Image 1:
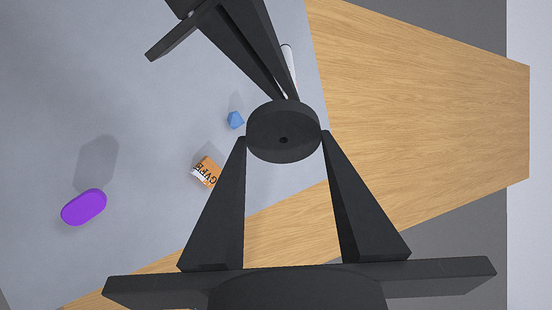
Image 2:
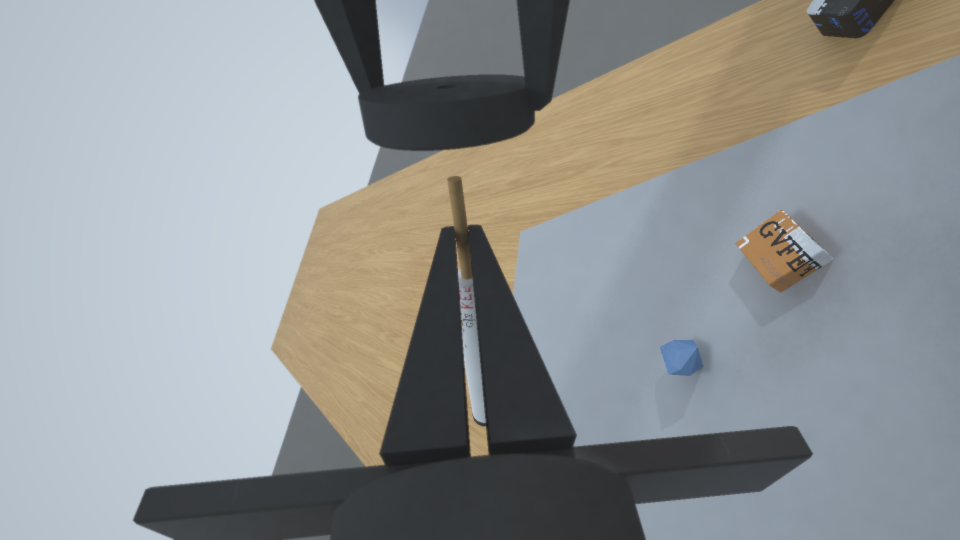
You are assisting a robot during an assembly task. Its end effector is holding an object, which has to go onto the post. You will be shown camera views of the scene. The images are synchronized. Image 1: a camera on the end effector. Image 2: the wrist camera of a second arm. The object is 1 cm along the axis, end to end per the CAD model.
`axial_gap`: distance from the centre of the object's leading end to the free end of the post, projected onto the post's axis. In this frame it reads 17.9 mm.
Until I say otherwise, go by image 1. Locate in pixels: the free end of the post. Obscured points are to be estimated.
(293, 121)
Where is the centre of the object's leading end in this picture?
(282, 128)
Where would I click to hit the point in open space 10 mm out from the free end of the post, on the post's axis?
(294, 131)
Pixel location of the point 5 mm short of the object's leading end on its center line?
(283, 134)
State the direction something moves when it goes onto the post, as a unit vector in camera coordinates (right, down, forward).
[-0.03, -0.72, 0.69]
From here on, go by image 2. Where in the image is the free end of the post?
(454, 178)
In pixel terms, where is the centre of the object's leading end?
(450, 128)
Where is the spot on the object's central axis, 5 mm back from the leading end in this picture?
(448, 107)
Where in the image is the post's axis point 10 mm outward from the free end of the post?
(449, 145)
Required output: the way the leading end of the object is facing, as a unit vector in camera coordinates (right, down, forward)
[0.07, 0.86, 0.51]
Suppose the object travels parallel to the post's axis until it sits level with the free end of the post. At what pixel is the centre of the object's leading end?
(459, 195)
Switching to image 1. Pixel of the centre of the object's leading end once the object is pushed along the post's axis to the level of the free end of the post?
(281, 109)
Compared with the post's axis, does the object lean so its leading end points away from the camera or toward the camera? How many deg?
4° toward
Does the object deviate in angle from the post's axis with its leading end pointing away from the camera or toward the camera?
Toward
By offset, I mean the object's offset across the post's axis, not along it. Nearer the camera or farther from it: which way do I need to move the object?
Farther from it.
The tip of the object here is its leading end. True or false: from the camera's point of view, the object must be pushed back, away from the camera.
True
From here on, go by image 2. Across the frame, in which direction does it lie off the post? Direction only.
right
